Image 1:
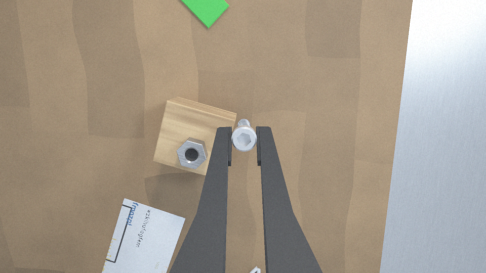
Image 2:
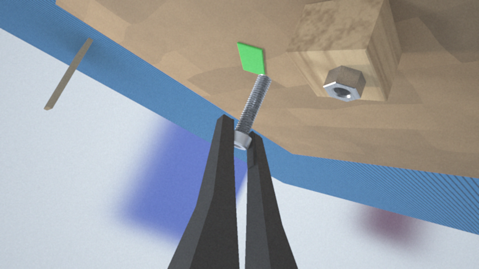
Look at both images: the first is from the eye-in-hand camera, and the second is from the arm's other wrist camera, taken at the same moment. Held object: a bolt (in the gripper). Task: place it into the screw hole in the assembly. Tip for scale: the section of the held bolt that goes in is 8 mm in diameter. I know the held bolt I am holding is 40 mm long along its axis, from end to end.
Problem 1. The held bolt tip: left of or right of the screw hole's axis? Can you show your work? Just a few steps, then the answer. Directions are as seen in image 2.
Tip at (265, 77), screw hole at (341, 92)
Gap along the axis ≈ 9.2 mm
Pushed straight in, it lands at (271, 63)
Its miss has a component of 76.1 px left
Scale that way ≈ 1.86 px/mm
Offset = 76.1 / 1.86 = 40.9 mm
Answer: Left
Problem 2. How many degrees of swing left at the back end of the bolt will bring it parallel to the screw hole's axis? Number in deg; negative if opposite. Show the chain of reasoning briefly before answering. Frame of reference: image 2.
Tip at (265, 77)
30 mm back along its center line: (243, 127)
If it were straight, that would be at (243, 127)
The difference has a component of 0.0 px right
At about 1.92 px/mm, that's 0.0 / 1.92 = 0.0 mm
Its back end leans asin(0.0 / 30) = 0° that way
Answer: 0
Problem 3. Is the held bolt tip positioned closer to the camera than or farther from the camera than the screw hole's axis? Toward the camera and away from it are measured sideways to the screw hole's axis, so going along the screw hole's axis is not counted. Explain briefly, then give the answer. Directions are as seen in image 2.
Image 2: tip at (265, 77), screw hole at (341, 92)
Image 1: tip at (243, 125), screw hole at (191, 155)
Let g be the gap along the axis, d the offset away from image 2's camera, and s the offset to the right in image 2
s ≈ -40.9 mm
In image 2 it looks 3.4 mm out along the axis: 0.89 g + 0.44 d + 0.06 s = 3.4
In image 1 it looks 17.6 mm across the axis (right is positive): -0.95 d - 0.31 s = 17.6
Solving: g = 9.1 mm, d = -5.2 mm
Answer: Closer
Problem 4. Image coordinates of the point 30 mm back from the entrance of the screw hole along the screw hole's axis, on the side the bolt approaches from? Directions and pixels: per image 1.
(182, 169)
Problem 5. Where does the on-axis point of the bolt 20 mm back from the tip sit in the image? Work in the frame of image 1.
(244, 131)
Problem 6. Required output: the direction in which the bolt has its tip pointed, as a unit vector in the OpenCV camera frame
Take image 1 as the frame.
[0.00, -0.21, 0.98]
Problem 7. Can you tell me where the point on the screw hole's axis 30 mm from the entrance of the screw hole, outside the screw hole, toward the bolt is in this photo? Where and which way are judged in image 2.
(323, 142)
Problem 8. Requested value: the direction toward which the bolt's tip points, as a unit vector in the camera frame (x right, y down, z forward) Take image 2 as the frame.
[0.38, -0.90, 0.22]
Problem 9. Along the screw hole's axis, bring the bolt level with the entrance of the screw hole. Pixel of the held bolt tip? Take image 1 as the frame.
(243, 122)
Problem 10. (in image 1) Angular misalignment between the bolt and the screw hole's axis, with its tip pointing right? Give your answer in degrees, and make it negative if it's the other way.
0
